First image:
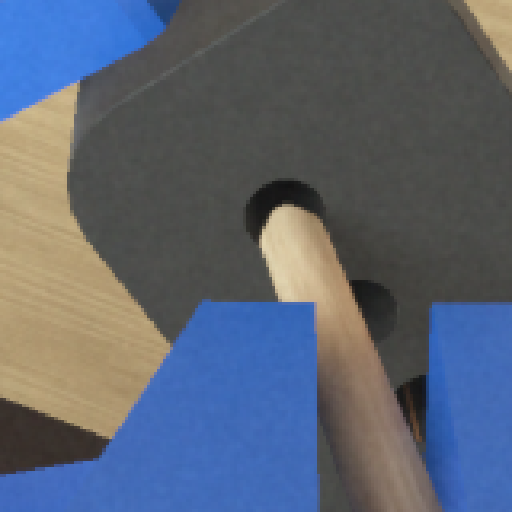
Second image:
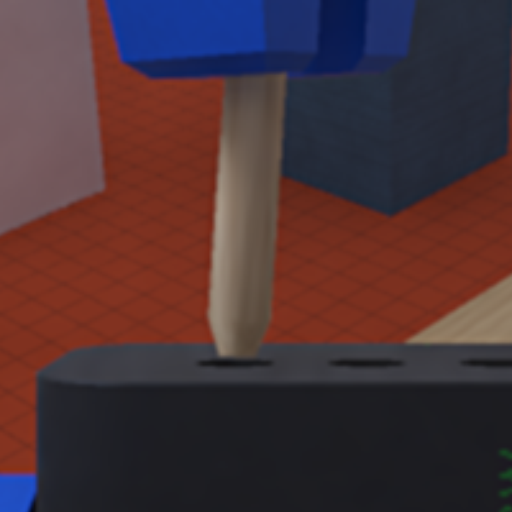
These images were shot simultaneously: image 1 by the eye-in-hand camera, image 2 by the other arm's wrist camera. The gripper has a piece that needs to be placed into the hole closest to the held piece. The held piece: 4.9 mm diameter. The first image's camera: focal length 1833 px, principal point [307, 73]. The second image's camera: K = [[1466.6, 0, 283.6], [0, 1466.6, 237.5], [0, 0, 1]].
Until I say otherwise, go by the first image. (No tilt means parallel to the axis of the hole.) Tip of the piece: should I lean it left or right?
Right.
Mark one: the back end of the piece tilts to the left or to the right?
right
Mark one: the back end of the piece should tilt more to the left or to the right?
left
